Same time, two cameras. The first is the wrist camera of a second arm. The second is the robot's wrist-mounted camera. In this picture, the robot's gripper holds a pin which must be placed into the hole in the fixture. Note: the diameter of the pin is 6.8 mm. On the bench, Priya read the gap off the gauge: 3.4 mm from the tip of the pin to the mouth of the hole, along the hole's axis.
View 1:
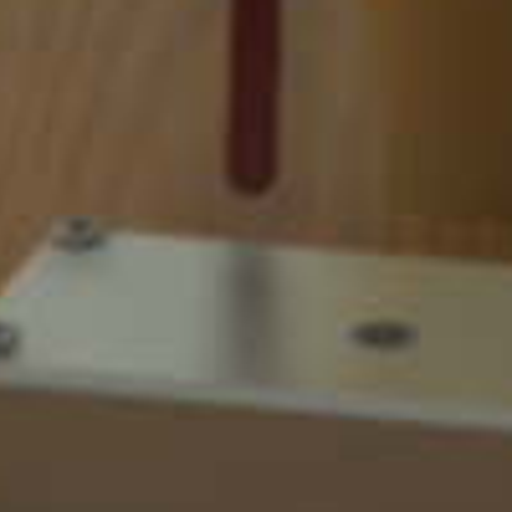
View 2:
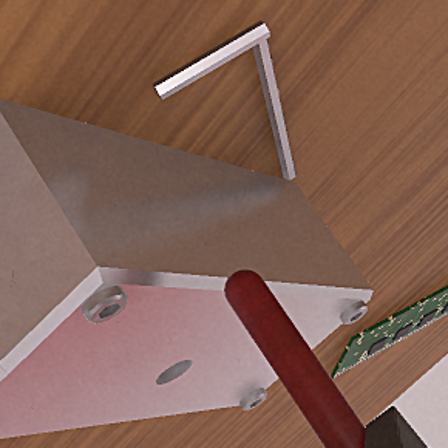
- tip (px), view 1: (251, 195)
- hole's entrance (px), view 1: (384, 335)
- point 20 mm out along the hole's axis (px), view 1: (389, 175)
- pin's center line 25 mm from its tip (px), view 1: (255, 12)
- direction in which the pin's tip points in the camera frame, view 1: [-0.06, 0.98, 0.20]
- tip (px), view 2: (234, 274)
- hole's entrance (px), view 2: (174, 372)
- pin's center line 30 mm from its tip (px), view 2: (335, 423)
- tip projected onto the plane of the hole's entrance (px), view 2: (223, 258)
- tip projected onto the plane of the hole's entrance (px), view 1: (250, 220)
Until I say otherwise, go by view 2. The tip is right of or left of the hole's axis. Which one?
right
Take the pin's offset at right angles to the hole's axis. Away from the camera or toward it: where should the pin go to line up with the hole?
Away from it
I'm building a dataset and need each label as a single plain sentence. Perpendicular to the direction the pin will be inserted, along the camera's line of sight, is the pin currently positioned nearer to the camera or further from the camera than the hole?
It is positioned nearer to the camera.
